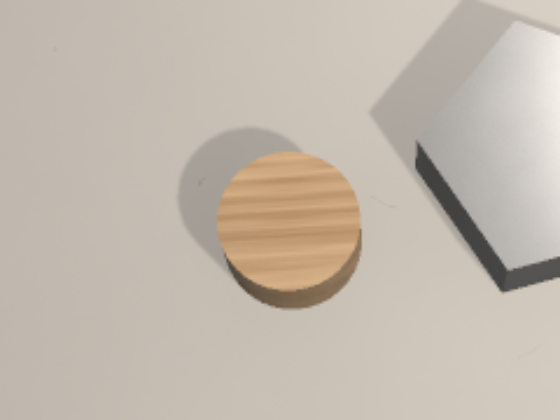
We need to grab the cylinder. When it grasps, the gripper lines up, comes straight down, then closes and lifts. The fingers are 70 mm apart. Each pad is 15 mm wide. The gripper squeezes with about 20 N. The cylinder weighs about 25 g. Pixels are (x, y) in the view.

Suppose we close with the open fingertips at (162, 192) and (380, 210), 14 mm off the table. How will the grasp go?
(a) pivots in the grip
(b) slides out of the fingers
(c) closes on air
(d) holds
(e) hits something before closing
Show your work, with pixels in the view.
Way in: clear.
The fingers overlap it by 12 mm from their tips.
Width at the pads: 44 mm
Once gripped, the pads press on it about 5° from head-on.
Weight: about 25 g
Center of mass: (290, 231), 9 mm horizontally from the middle of where it's gripped
The pads can hold that.
Answer: d
